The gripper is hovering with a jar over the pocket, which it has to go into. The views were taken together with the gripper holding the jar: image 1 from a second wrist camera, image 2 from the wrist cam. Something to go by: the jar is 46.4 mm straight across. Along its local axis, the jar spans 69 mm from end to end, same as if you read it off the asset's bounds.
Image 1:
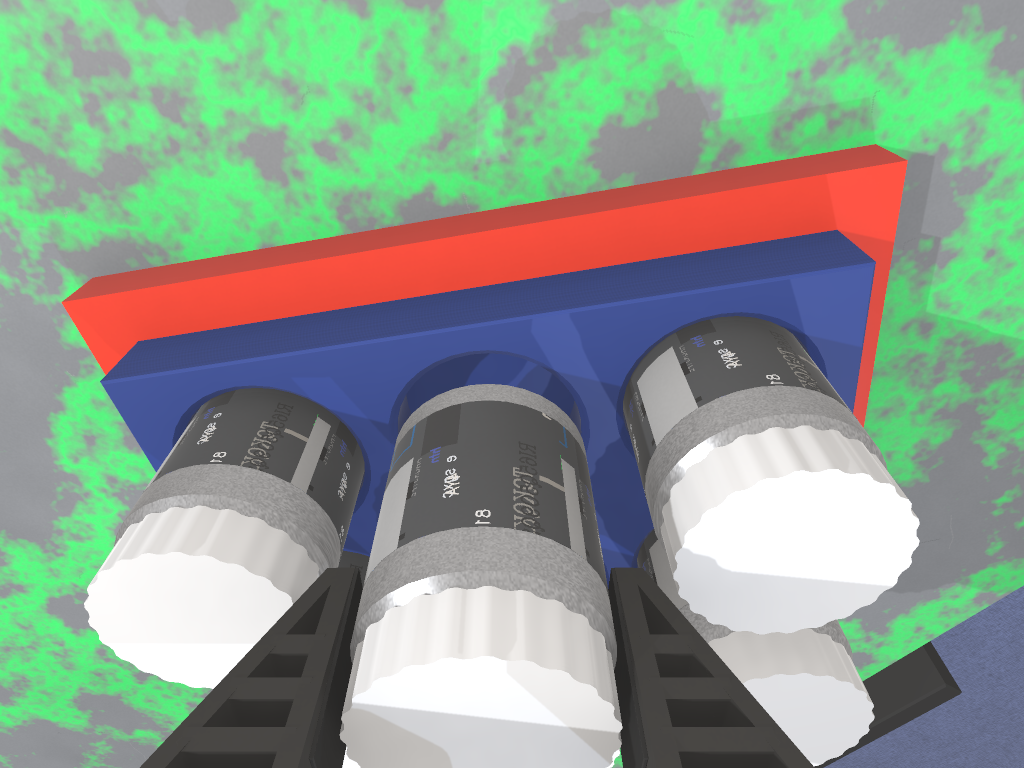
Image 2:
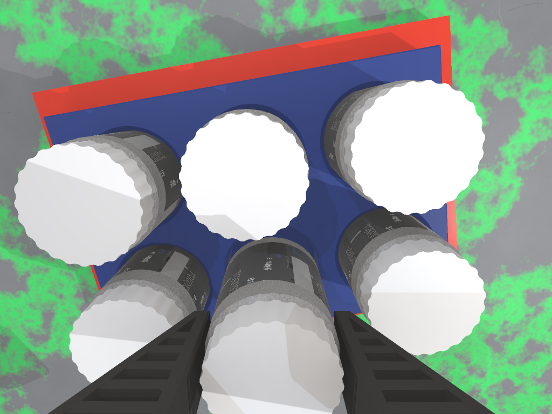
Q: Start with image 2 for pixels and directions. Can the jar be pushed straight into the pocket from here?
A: Yes. It's lined up and straight, so slide it straight in.
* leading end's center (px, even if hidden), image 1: (490, 458)
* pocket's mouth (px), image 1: (489, 437)
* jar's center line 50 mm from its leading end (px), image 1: (484, 636)
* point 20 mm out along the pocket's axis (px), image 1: (487, 490)
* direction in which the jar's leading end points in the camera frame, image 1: [0.00, -0.55, 0.83]
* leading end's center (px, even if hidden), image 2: (272, 279)
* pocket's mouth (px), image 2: (273, 271)
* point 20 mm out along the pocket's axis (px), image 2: (273, 290)
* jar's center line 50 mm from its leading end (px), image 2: (272, 344)
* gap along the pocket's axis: 9.0 mm
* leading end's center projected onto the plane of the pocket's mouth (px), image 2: (272, 271)
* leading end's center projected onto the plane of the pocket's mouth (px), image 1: (490, 436)
